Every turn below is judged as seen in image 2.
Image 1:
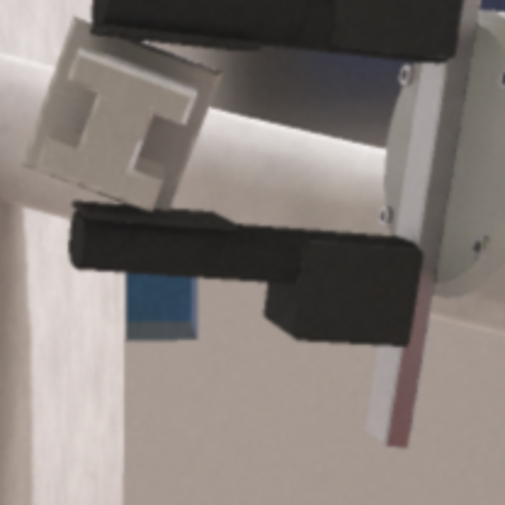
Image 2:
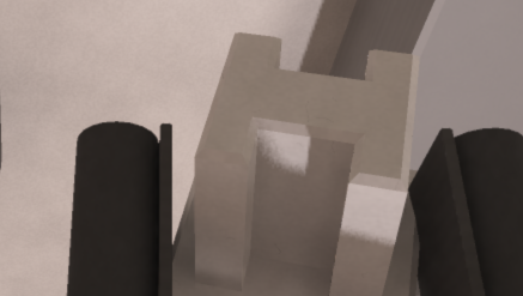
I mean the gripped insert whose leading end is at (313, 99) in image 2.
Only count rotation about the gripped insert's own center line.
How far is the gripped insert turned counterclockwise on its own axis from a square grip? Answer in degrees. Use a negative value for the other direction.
-15
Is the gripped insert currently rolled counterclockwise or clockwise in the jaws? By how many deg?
15° clockwise
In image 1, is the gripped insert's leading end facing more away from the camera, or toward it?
Toward
